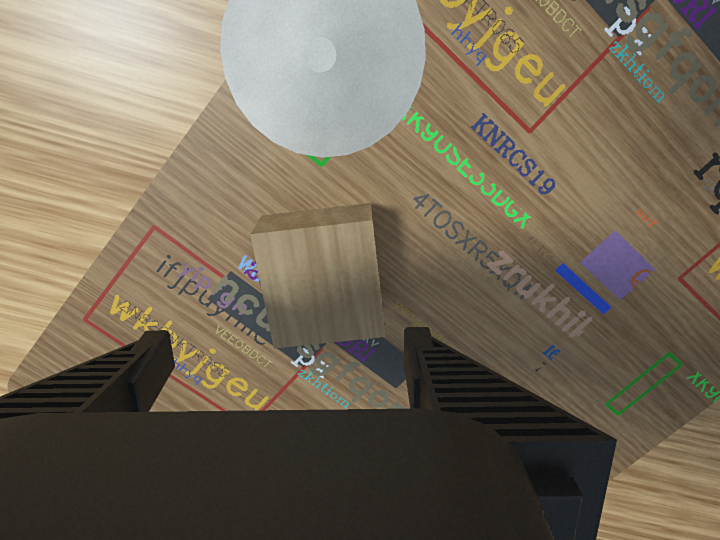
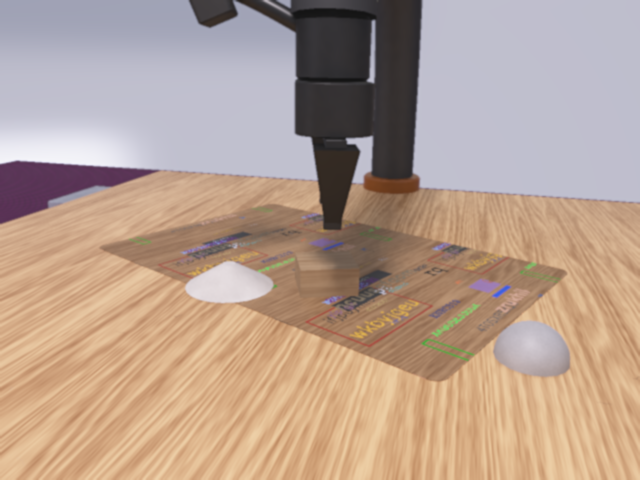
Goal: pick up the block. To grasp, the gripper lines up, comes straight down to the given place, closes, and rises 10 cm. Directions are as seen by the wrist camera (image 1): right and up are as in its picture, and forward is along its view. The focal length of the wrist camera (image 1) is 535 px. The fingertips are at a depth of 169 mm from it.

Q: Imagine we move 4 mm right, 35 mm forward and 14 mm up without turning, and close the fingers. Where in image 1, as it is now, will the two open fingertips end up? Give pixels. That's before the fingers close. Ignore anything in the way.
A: (216, 298) and (407, 296)

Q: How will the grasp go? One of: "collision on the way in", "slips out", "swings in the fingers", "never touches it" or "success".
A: never touches it
